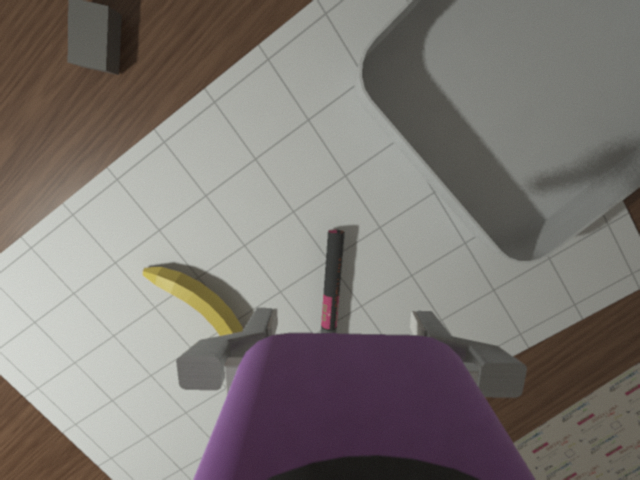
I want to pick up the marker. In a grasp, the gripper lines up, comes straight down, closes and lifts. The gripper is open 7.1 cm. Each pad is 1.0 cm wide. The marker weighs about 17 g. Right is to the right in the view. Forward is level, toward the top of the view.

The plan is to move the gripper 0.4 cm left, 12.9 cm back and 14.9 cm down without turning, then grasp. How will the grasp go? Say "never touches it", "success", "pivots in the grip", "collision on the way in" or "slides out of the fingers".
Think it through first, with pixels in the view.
Open fingertips: [297, 358] and [365, 360]
Their height above the table: 0.5 cm
Way in: clear.
The fingers overlap it by 1.1 cm from their tips.
Width at the pads: 1.5 cm
Once gripped, the pads press on it head-on.
Weight: about 17 g
Center of mass: [330, 300], 6.8 cm horizontally from the middle of where it's gripped
The pads can hold that.
Answer: success
